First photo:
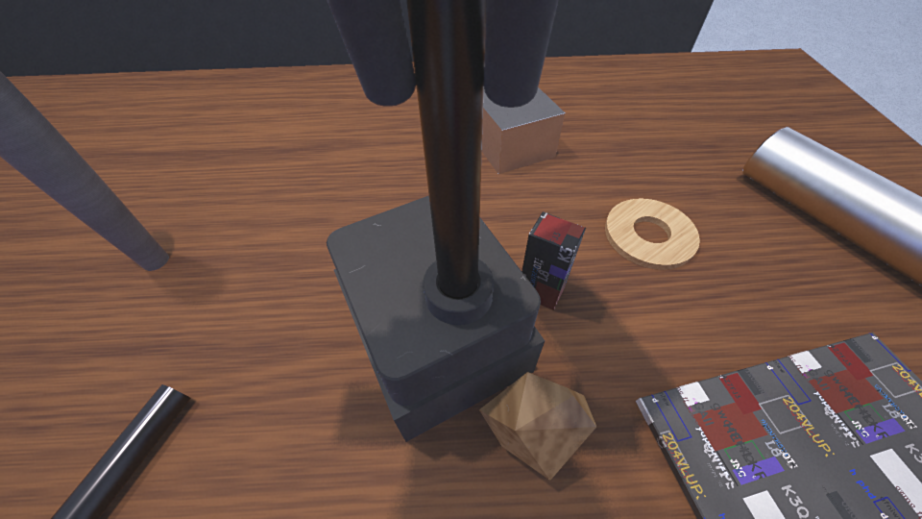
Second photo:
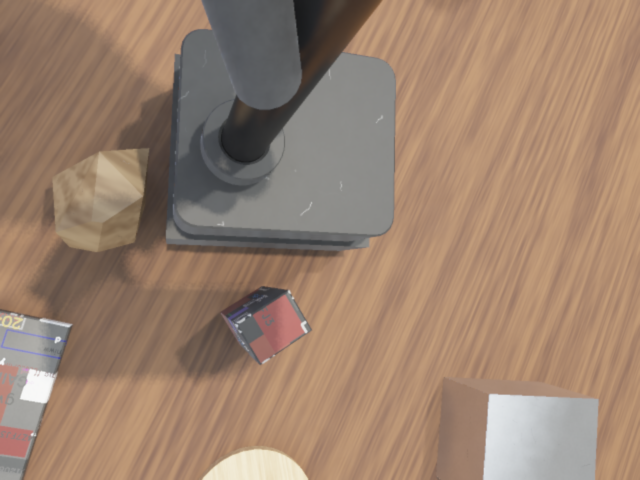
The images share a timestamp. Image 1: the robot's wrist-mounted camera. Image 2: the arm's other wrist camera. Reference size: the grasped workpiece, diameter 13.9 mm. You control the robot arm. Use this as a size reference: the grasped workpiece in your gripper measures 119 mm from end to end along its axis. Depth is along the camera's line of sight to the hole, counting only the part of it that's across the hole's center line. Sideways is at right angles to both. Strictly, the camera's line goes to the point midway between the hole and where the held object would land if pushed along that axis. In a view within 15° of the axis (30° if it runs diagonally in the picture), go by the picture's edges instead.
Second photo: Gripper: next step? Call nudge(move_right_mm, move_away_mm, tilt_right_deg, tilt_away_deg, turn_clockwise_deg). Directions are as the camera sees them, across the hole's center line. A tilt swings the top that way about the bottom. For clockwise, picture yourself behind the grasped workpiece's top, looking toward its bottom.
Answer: nudge(0.0, 0.0, 0, 0, 0)
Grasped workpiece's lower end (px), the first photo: (458, 280)
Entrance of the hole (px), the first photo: (458, 280)
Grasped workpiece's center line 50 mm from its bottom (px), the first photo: (453, 168)
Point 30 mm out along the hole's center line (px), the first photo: (456, 223)
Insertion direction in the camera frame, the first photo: [0.02, 0.61, 0.80]
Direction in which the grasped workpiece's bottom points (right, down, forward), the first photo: [0.02, 0.60, 0.80]
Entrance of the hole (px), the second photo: (244, 138)
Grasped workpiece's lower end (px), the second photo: (245, 138)
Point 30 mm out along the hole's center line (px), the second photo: (263, 107)
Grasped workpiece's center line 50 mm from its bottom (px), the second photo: (280, 74)
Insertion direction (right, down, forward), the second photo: [-0.30, 0.06, 0.95]
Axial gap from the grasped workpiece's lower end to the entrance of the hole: 0 mm
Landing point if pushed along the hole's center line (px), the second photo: (245, 138)
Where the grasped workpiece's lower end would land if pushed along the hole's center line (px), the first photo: (458, 280)
